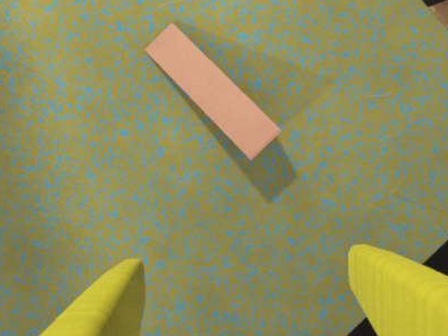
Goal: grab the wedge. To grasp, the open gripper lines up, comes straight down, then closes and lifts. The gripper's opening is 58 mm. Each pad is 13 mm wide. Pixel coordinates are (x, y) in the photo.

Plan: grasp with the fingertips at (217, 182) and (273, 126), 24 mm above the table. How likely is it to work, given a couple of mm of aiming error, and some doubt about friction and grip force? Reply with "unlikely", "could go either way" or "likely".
could go either way
